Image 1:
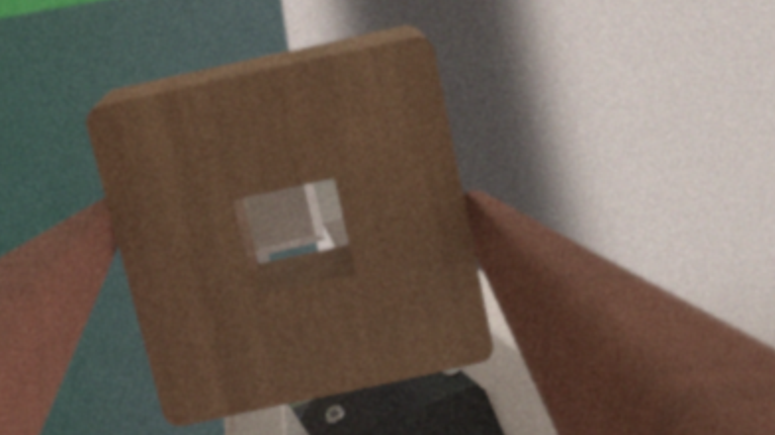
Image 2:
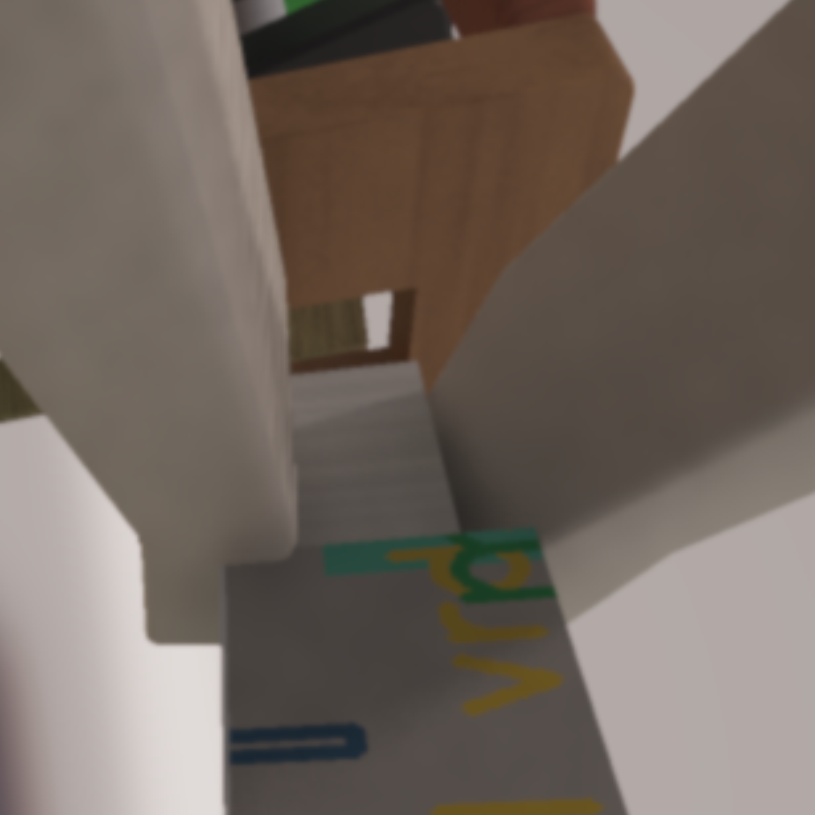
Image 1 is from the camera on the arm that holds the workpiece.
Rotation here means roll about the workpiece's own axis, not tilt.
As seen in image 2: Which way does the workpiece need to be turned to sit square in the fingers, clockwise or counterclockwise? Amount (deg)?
12 degrees counterclockwise

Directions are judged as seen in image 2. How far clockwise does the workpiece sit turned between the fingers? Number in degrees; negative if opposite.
12
